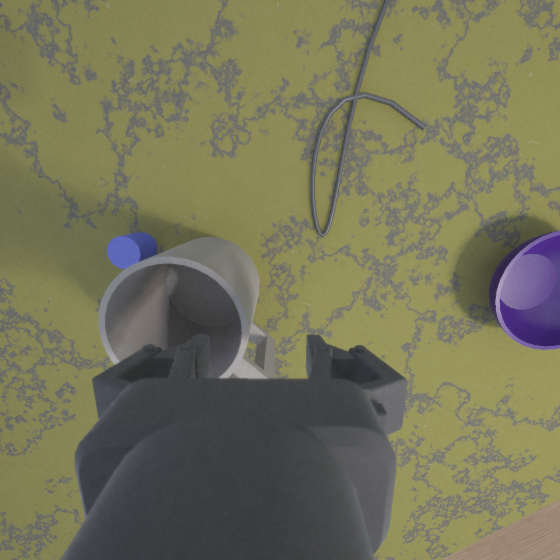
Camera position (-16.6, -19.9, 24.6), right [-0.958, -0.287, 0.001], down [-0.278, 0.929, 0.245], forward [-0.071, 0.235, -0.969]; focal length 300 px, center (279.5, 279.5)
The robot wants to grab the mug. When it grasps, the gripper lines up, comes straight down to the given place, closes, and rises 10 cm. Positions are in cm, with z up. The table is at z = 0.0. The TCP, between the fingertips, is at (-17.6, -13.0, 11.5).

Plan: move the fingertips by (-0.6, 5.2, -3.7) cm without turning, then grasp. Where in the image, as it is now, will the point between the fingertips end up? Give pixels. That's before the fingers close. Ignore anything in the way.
(248, 396)

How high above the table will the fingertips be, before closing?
7.8 cm

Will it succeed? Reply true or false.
false
